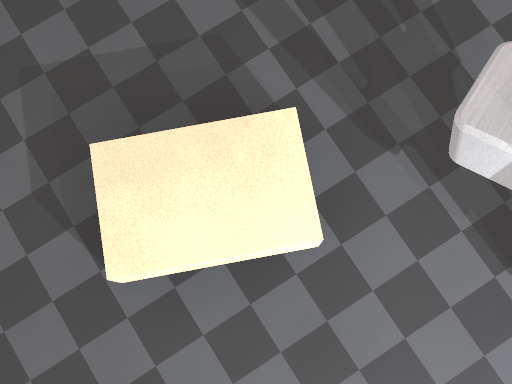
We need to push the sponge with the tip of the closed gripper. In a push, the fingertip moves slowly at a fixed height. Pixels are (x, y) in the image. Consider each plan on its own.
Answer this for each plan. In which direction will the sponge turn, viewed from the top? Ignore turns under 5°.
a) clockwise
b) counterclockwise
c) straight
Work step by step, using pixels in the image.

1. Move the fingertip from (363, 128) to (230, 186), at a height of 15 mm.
Center of mass: (207, 196)
The line of the push goes through the center of mass.
That leaves almost no lever to turn it.
Answer: c

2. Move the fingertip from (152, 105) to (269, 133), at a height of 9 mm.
Center of mass: (207, 196)
Looking along the push, its line passes 40 mm left of the center of mass.
Pushing on the left turns it clockwise.
Answer: a

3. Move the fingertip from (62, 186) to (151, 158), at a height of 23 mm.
Center of mass: (207, 196)
Looking along the push, its line passes 24 mm left of the center of mass.
Pushing on the left turns it clockwise.
Answer: a

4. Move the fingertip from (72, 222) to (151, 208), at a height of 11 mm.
Center of mass: (207, 196)
The line of the push goes through the center of mass.
That leaves almost no lever to turn it.
Answer: c

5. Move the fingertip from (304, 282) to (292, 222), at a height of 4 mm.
Center of mass: (207, 196)
Looking along the push, its line passes 40 mm right of the center of mass.
Pushing on the right turns it counterclockwise.
Answer: b

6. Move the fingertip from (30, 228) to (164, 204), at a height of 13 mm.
Center of mass: (207, 196)
The line of the push goes through the center of mass.
That leaves almost no lever to turn it.
Answer: c
